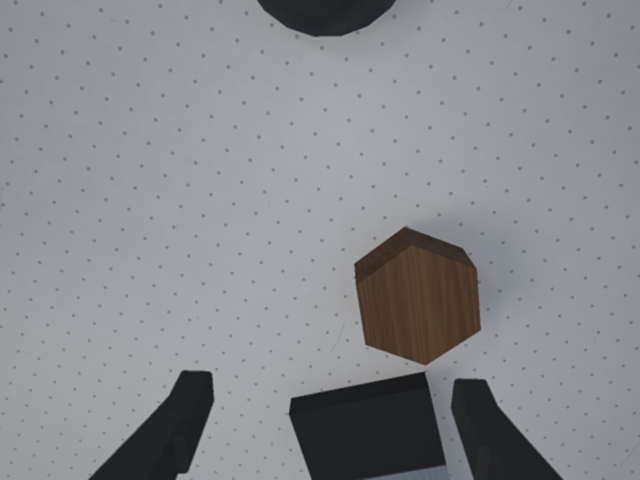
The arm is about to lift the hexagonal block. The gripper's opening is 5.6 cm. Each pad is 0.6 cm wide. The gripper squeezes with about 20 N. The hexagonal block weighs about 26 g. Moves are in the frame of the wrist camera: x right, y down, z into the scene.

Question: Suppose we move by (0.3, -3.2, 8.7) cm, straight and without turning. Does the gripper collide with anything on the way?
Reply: Yes

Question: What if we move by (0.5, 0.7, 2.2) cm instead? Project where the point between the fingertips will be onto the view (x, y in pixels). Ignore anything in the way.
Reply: (349, 390)

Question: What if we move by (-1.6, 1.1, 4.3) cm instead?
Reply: (277, 383)
